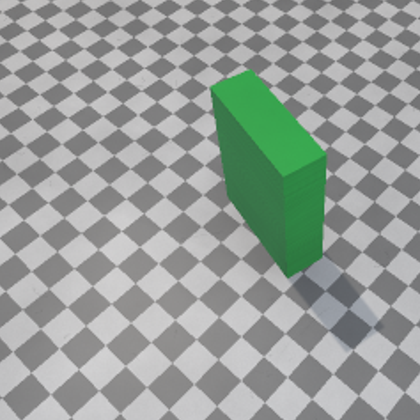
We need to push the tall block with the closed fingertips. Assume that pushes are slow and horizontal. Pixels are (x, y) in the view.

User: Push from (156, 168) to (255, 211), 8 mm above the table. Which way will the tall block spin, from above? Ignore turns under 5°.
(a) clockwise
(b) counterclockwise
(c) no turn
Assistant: a
